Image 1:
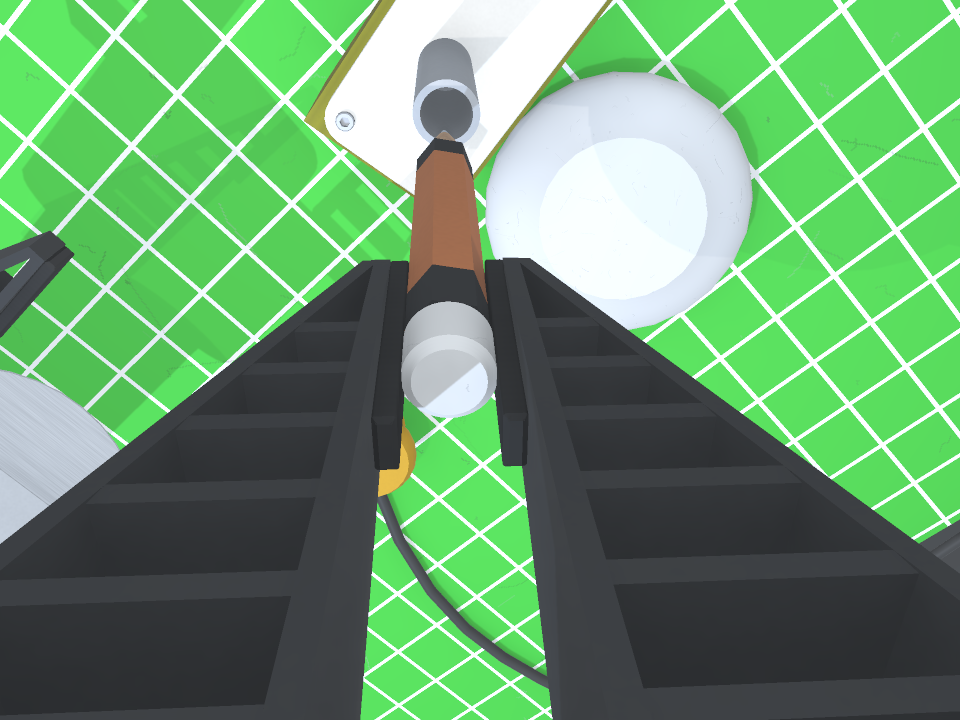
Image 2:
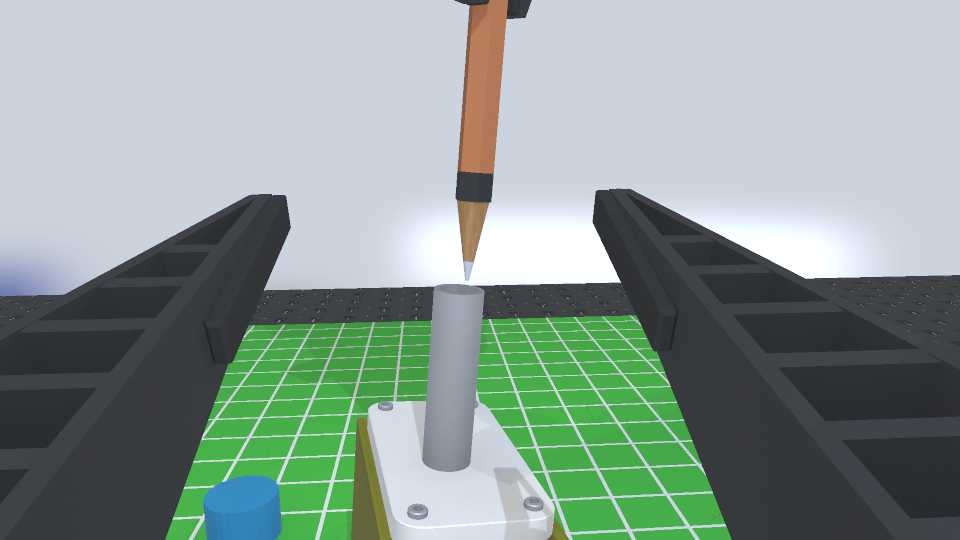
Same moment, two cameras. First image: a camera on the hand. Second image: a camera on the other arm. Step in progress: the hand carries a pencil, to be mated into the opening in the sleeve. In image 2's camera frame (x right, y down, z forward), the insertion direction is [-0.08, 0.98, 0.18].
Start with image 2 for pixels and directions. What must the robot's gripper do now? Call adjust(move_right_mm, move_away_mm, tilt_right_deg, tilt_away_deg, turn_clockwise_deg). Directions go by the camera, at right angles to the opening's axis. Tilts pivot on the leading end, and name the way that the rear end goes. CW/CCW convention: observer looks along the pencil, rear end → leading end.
adjust(-1.8, 2.1, 0, 0, 0)
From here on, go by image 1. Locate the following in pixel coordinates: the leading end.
(444, 132)
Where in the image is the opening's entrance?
(446, 114)
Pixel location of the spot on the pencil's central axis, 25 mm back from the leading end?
(444, 173)
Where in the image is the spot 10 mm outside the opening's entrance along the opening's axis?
(446, 128)
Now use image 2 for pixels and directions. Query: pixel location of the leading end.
(467, 280)
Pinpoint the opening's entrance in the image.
(459, 289)
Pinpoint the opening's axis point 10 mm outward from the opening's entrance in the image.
(462, 250)
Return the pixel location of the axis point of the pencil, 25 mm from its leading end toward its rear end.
(474, 179)
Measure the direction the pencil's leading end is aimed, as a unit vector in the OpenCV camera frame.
[-0.08, 0.98, 0.18]
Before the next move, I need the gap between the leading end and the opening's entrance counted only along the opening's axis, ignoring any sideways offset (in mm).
2.8
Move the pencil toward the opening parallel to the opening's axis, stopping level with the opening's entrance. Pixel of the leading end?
(466, 291)
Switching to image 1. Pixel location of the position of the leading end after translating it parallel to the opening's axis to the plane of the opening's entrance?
(444, 128)
